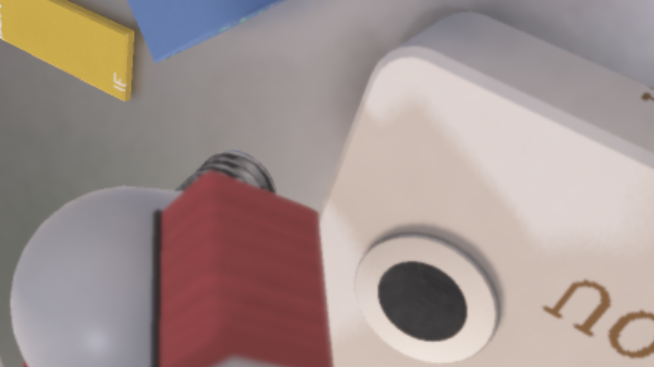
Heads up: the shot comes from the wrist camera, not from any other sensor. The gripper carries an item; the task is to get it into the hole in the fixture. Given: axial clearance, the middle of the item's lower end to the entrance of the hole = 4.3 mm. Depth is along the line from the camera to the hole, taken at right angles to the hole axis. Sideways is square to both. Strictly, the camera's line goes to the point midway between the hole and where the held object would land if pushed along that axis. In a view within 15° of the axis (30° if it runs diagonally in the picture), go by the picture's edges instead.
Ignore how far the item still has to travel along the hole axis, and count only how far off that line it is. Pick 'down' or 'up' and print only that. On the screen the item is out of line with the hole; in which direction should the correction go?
down
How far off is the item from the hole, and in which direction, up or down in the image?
40 mm up
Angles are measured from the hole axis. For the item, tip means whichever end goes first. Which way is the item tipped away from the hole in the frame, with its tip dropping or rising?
rising
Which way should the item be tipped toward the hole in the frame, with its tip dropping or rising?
dropping
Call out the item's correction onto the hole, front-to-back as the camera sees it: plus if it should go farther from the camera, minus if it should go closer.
-10 mm
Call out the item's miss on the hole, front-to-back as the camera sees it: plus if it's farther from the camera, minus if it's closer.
+10 mm
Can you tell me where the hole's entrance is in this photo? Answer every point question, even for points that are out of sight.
(420, 302)
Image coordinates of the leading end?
(240, 186)
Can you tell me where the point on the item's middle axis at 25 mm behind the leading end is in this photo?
(174, 256)
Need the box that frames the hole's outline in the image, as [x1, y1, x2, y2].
[377, 261, 467, 341]
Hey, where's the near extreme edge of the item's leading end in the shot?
(259, 162)
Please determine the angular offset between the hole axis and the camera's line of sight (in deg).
39
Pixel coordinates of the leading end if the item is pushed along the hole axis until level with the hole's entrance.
(252, 177)
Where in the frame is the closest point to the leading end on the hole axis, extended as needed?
(410, 313)
